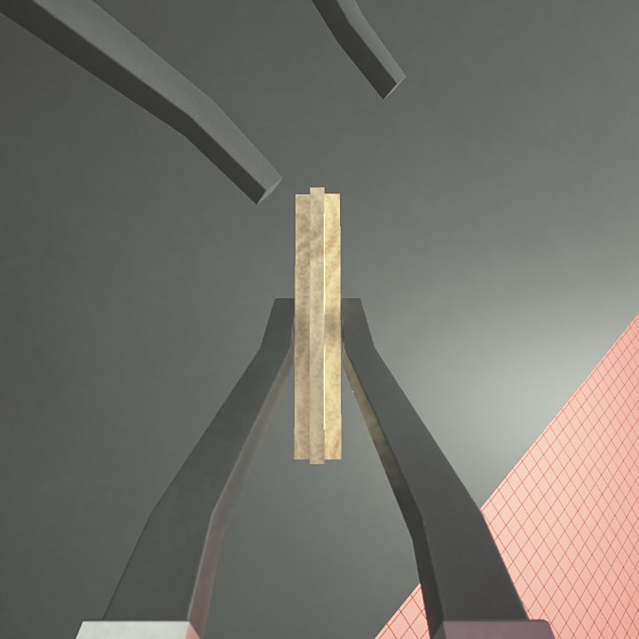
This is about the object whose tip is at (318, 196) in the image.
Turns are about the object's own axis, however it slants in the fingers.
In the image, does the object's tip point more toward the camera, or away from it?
Away
